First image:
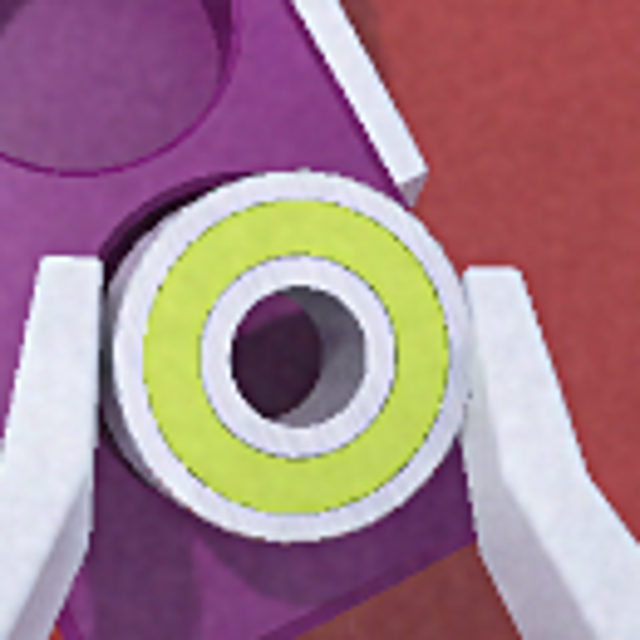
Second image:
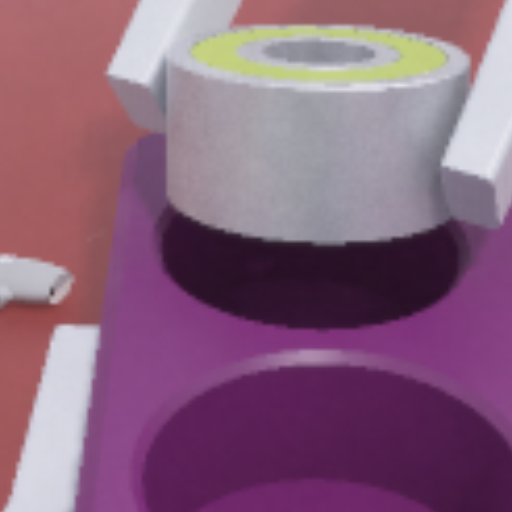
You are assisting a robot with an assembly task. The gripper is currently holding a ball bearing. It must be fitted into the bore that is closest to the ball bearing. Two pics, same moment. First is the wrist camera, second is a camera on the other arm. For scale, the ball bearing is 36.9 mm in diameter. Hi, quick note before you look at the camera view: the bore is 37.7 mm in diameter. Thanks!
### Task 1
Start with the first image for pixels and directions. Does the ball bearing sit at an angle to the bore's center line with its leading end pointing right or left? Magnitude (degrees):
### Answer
Left, 5°
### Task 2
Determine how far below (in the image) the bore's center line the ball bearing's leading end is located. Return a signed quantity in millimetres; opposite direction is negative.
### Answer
2.5
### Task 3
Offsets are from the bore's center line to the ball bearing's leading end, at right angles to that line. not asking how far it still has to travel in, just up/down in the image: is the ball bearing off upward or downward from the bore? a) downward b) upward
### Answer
a
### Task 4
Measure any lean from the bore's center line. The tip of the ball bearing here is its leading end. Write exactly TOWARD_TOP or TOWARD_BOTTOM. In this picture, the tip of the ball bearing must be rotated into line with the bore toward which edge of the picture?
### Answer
TOWARD_BOTTOM
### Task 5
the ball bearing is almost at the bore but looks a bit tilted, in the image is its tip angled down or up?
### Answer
its tip is angled up.
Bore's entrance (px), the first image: (247, 341)
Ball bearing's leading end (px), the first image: (261, 355)
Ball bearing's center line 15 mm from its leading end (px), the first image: (293, 356)
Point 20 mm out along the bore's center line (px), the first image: (271, 309)
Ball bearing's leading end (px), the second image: (314, 191)
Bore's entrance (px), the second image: (311, 239)
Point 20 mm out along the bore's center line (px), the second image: (319, 92)
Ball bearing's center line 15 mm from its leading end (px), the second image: (318, 73)
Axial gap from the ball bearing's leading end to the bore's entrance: 5.4 mm
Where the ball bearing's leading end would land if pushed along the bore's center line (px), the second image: (312, 229)
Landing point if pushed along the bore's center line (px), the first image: (255, 363)
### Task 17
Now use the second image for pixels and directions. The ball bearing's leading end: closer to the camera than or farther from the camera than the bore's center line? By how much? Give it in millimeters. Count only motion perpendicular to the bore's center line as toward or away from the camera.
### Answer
Farther, 2.6 mm
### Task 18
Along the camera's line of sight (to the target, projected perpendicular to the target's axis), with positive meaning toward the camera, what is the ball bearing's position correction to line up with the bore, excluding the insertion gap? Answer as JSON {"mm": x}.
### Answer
{"mm": 2.6}
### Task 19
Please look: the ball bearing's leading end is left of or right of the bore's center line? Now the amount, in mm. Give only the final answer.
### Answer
Right, 0.1 mm
